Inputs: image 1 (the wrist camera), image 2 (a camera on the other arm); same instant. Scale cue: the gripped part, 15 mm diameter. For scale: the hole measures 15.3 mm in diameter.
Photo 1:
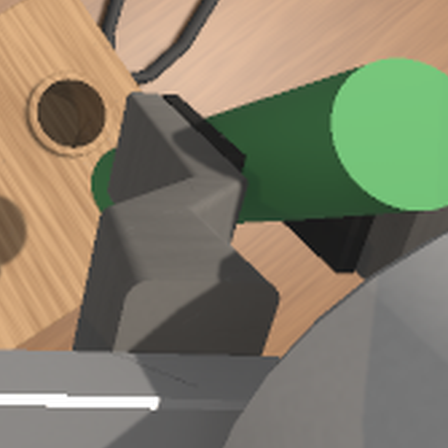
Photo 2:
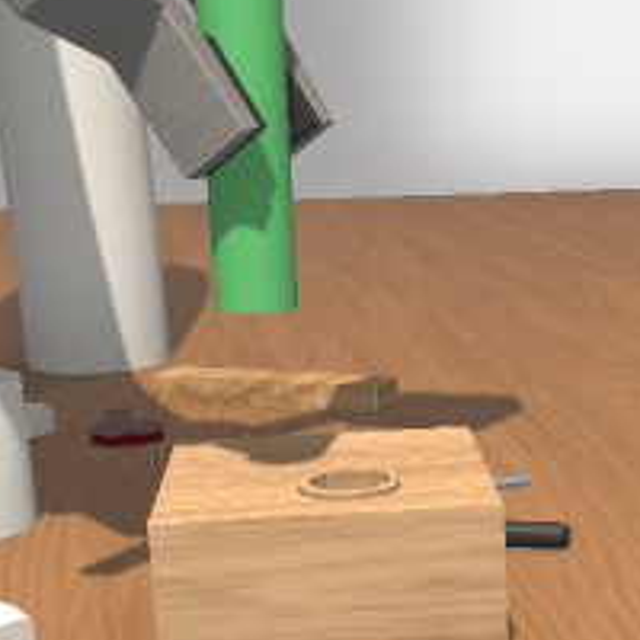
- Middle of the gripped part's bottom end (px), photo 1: x=133, y=187
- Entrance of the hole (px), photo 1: x=71, y=113
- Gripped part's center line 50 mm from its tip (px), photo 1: x=323, y=149
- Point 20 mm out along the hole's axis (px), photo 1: x=107, y=97
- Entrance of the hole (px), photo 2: x=349, y=479
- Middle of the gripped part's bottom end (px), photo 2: x=257, y=306
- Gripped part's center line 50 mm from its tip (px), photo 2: x=240, y=22
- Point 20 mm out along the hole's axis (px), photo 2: x=342, y=373
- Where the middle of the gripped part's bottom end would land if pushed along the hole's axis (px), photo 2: x=269, y=471
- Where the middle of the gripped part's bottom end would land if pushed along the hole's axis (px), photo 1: x=71, y=195
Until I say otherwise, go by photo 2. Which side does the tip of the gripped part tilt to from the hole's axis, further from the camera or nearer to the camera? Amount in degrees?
Further, 1.1 degrees
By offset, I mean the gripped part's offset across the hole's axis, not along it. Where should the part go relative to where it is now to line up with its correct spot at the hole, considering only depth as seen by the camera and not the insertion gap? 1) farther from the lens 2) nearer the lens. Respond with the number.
2
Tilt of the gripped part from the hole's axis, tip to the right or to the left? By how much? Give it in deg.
Left, 1.0 degrees
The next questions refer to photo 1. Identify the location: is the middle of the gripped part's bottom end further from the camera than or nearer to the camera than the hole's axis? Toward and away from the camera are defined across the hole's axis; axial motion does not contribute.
Nearer
